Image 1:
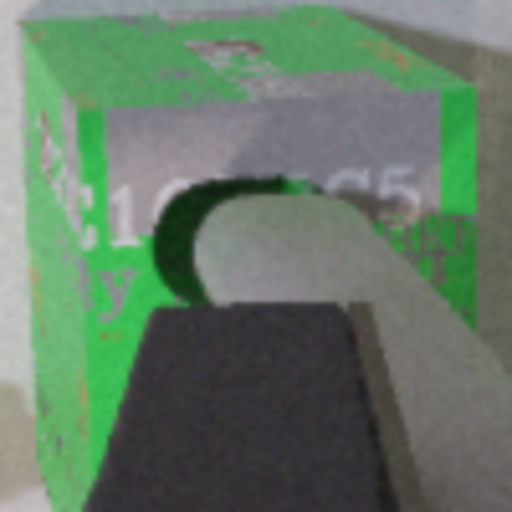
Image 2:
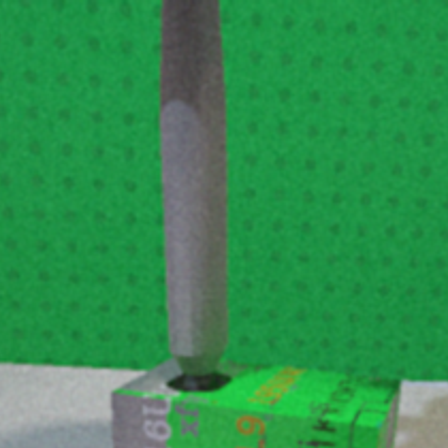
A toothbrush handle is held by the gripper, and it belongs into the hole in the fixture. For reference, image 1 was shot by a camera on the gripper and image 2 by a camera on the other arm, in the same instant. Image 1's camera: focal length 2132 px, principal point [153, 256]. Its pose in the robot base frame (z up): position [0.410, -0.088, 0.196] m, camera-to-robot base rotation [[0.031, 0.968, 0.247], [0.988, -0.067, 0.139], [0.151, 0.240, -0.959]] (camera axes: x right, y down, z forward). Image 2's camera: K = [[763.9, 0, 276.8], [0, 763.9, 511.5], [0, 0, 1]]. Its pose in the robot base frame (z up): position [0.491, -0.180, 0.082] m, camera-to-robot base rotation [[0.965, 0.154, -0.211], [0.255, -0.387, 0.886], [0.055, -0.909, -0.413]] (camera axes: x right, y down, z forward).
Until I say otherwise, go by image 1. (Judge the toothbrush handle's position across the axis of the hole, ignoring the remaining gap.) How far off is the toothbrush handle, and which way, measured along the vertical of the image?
0.6 mm toward the top
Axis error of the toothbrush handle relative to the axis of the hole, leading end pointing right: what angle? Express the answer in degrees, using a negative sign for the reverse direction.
3
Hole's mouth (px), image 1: [248, 242]
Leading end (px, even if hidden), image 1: [274, 238]
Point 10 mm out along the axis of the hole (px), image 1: [277, 276]
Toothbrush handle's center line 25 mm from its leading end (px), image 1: [339, 326]
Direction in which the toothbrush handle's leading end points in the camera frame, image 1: [-0.10, -0.22, 0.97]
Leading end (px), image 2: [199, 369]
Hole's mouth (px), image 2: [199, 381]
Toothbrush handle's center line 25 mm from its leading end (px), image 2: [196, 213]
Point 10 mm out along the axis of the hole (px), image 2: [200, 322]
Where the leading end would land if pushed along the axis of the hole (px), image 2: [199, 379]
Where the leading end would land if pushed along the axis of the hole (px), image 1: [269, 233]
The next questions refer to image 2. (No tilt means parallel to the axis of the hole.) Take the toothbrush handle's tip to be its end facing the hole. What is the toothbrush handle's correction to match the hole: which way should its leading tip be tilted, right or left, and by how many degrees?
Left, 2 degrees
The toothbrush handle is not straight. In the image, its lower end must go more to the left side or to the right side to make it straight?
left
